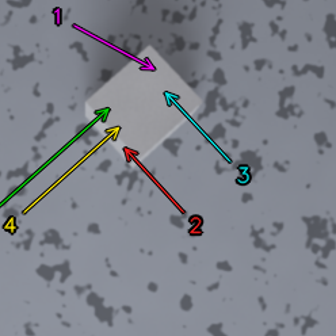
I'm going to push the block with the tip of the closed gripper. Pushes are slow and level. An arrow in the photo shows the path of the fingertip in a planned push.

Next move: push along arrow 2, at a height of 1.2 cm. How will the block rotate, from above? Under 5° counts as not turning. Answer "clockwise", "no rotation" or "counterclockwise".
clockwise
